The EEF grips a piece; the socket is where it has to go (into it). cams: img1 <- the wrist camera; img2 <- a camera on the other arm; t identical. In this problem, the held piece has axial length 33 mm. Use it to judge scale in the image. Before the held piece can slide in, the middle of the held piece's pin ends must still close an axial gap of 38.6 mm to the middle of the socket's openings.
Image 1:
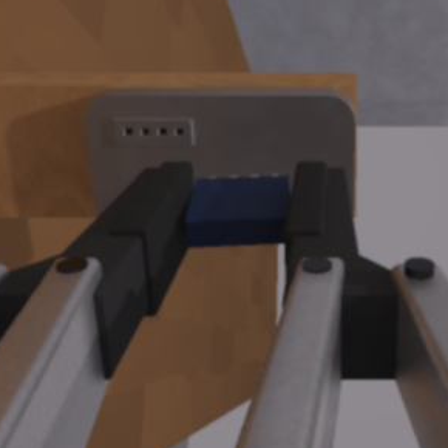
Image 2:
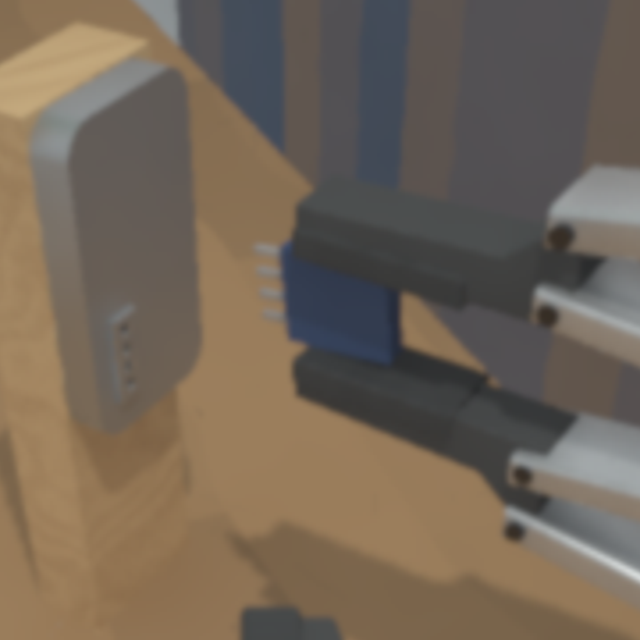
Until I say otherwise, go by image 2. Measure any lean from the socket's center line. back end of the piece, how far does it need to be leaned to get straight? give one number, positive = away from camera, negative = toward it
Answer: +3.4°
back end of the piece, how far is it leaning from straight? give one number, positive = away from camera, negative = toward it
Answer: -3.4°
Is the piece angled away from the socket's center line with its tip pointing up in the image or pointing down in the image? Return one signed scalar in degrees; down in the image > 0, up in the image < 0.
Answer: 5.1
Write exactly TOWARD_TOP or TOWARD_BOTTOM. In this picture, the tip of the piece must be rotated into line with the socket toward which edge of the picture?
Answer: TOWARD_TOP
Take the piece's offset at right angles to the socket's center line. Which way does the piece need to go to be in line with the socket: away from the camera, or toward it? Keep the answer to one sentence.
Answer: It needs to go away from the camera.
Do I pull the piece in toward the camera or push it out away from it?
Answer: Push it out away from the camera, 19.5 mm.
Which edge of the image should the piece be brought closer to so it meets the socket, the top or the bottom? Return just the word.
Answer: bottom
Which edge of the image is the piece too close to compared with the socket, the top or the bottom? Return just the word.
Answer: top
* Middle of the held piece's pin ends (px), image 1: (244, 177)
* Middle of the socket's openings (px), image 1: (153, 132)
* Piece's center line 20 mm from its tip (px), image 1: (241, 208)
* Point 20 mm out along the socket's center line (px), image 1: (134, 151)
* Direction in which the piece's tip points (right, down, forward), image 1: [-0.10, -0.35, 0.93]
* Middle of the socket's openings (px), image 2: (128, 357)
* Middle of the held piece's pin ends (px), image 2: (259, 282)
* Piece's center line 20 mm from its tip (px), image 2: (340, 299)
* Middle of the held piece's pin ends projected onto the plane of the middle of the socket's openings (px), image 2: (118, 234)
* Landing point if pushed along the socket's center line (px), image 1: (261, 135)
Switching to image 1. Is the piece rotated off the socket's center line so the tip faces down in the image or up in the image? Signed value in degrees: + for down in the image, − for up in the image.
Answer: -0.6
